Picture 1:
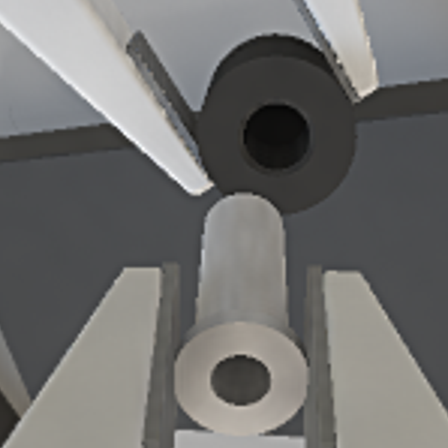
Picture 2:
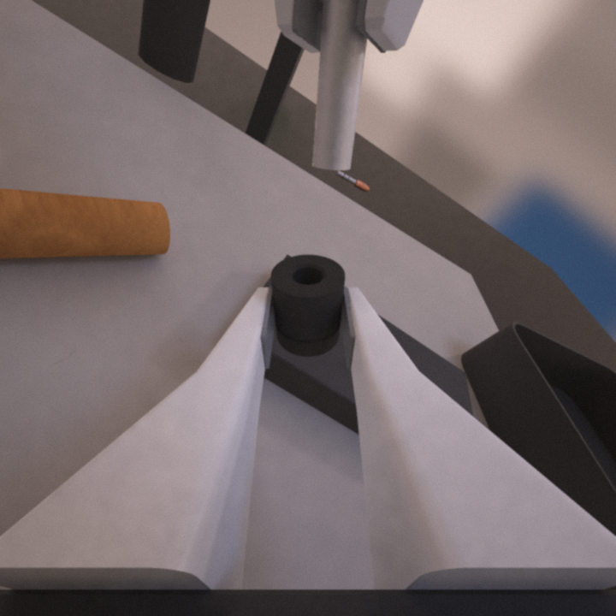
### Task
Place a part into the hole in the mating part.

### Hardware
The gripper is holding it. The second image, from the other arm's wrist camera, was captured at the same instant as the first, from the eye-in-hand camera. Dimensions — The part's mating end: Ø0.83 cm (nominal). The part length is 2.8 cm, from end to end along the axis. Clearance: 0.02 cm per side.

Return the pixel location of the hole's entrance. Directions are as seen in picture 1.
[276, 138]

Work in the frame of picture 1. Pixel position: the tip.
[243, 229]

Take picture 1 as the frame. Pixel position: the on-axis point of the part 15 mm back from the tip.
[242, 300]

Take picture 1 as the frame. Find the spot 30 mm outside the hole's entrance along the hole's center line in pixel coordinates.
[278, 201]

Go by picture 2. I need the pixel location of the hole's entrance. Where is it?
[307, 273]

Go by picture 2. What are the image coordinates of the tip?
[331, 167]

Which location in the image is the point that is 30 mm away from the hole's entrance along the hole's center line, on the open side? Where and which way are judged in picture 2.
[307, 154]

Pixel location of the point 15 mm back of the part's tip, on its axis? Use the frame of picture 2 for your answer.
[339, 80]

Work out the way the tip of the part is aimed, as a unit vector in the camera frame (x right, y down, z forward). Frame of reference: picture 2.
[-0.07, 0.83, 0.55]

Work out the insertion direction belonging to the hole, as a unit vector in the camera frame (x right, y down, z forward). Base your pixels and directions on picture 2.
[0.00, 0.75, 0.66]

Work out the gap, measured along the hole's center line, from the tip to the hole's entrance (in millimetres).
27.2

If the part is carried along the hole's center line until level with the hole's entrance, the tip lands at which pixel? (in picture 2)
[326, 270]

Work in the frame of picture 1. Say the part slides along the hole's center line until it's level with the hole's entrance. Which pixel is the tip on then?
[248, 167]

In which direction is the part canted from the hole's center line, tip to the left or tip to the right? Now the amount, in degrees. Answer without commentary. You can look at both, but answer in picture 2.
4° left

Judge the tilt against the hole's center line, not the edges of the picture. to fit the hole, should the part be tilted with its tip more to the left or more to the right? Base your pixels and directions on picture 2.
right

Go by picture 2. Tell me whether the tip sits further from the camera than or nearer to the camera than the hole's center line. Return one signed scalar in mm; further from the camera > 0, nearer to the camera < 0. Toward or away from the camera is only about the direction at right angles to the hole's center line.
1.7

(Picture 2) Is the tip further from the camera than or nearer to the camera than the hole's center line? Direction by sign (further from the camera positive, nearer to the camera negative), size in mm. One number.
1.7

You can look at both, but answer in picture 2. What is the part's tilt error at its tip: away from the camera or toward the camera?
The tip is off by 8° toward the camera.

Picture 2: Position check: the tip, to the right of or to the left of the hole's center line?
right

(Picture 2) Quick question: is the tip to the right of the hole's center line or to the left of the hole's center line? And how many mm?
5.0 mm right

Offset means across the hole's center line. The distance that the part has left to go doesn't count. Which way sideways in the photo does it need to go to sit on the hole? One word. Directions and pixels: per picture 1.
right
